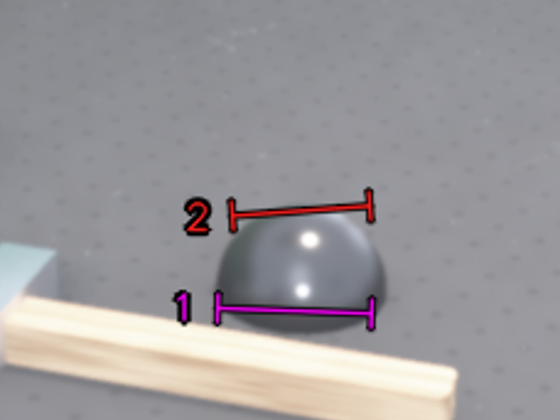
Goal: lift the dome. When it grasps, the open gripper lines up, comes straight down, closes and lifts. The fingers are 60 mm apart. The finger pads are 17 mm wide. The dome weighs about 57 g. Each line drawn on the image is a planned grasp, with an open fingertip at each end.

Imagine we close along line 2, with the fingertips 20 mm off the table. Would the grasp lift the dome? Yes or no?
No
